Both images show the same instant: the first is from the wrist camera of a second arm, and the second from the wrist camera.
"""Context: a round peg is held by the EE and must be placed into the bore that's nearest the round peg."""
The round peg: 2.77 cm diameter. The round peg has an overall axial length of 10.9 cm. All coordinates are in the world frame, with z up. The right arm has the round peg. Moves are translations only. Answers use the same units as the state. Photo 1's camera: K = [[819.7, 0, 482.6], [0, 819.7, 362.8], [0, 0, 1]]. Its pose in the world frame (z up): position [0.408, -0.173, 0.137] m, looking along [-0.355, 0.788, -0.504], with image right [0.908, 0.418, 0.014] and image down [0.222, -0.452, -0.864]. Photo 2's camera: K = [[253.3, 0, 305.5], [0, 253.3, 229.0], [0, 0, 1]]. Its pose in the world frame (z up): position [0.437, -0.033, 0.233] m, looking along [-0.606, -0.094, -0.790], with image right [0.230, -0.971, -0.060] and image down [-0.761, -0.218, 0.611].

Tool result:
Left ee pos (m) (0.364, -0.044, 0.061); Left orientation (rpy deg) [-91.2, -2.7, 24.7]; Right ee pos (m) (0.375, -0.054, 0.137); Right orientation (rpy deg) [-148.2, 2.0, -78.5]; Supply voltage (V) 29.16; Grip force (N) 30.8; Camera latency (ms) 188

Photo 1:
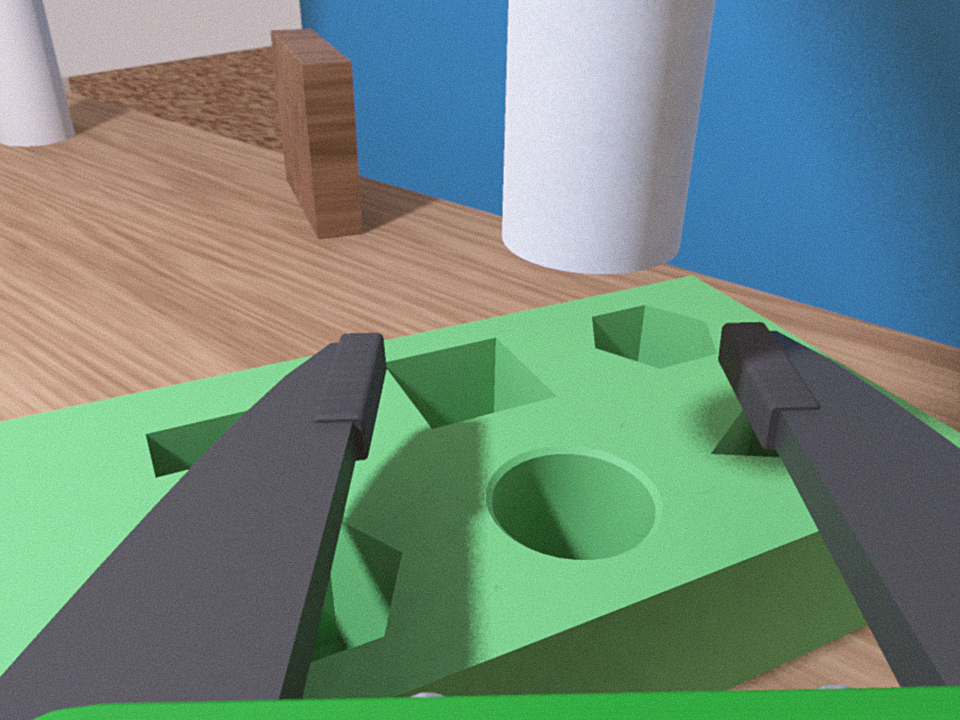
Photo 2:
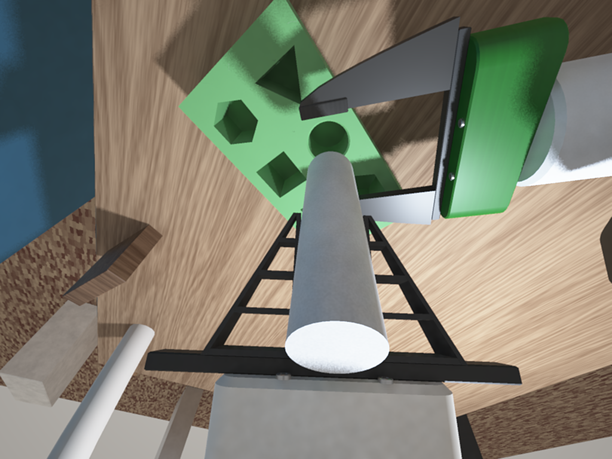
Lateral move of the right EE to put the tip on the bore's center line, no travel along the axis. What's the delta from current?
(0.001, 0.001, 0.000)
